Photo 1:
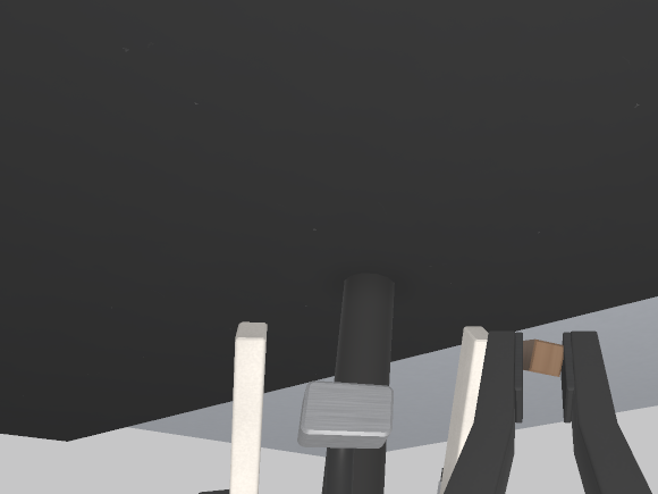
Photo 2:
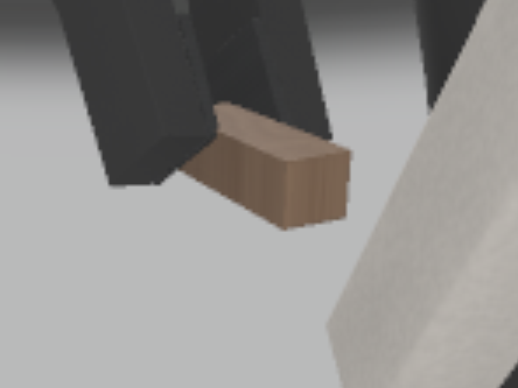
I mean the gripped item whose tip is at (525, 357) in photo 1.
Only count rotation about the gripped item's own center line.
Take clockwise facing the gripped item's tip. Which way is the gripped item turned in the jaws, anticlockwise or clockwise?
Anticlockwise
